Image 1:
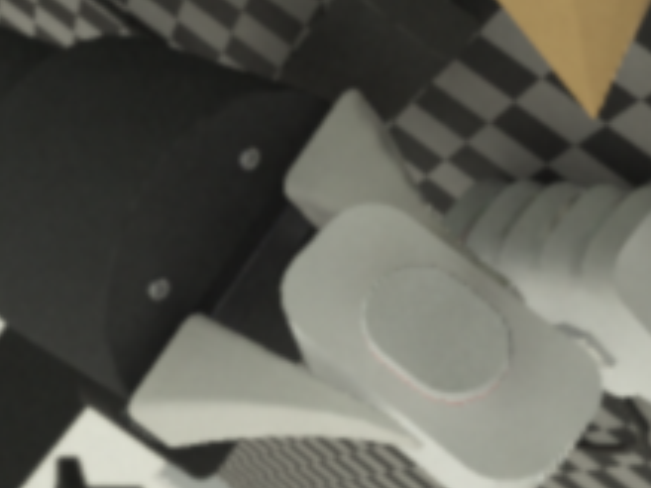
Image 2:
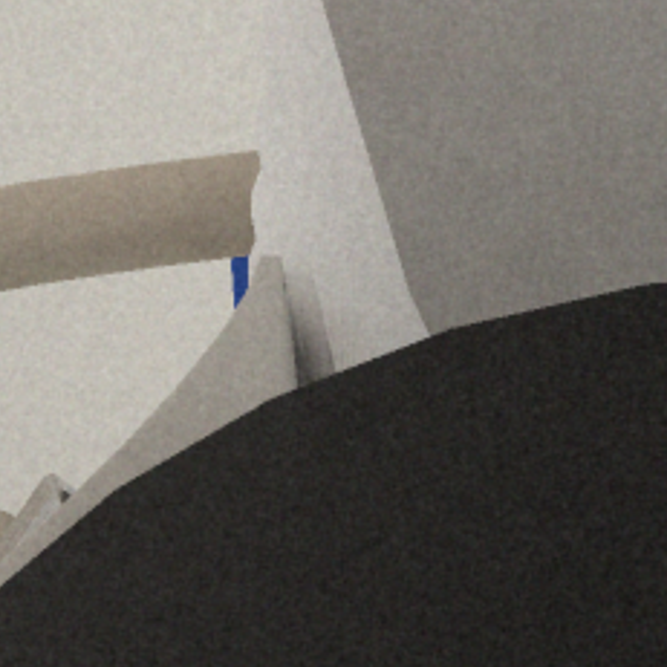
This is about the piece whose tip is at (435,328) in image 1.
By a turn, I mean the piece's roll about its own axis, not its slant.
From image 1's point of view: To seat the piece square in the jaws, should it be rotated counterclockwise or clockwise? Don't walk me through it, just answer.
Counterclockwise
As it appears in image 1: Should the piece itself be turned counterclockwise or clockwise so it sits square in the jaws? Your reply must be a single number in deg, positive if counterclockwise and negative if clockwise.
8.4
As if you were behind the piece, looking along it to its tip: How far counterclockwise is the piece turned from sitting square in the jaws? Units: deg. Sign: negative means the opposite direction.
8.4
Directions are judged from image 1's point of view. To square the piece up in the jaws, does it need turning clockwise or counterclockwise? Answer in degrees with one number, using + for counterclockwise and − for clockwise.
8.4
